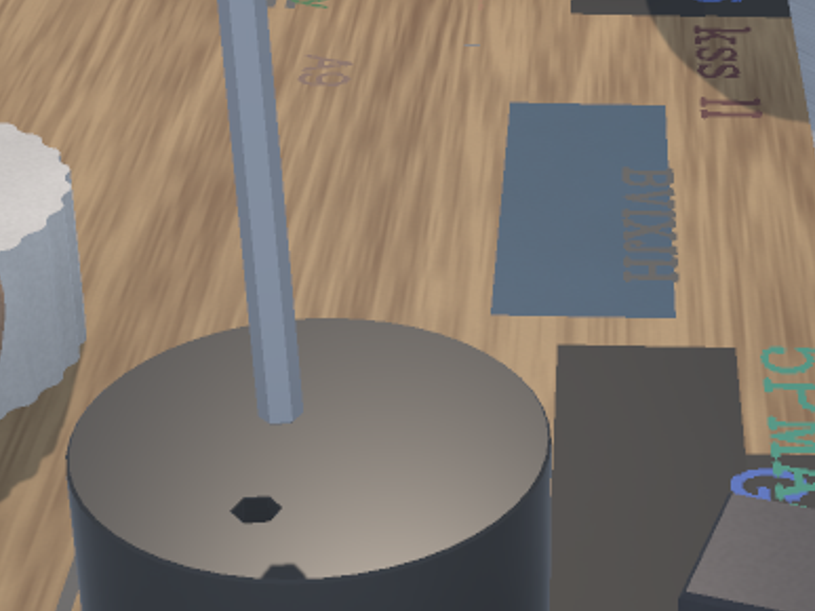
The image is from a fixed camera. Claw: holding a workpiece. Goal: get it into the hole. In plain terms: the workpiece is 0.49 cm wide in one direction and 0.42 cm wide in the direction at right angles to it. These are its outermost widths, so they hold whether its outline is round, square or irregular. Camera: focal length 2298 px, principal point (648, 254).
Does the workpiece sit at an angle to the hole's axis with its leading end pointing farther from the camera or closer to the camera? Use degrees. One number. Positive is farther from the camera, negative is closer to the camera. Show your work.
If it were straight, the workpiece would be seen about 58° from end-on
It's seen about 64° from end-on
Its rear end leans 64 - 58 = 6° farther from the camera, so its leading end points closer to the camera
Answer: -6

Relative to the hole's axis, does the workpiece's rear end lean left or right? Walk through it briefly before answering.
Leading end at (281, 416)
30 mm back along its center line: (256, 156)
If it were straight, that would be at (267, 168)
The difference has a component of 9.8 px left
At about 9.86 px/mm, that's 9.8 / 9.86 = 1.0 mm
Its rear end leans asin(1.0 / 30) = 2° that way, so its leading end points right
Answer: left

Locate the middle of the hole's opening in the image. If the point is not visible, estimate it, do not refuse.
(256, 509)

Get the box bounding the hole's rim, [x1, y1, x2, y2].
[233, 496, 279, 522]

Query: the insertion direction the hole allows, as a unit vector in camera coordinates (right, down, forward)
[-0.03, 0.88, 0.48]

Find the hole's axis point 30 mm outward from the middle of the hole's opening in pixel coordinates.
(241, 272)

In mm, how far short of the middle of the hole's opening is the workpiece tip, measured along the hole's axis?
12.1 mm

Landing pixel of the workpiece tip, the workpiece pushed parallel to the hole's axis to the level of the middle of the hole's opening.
(286, 508)

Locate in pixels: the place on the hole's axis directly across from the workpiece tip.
(250, 417)

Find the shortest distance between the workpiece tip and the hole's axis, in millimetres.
3.3

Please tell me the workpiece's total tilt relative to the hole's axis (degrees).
7
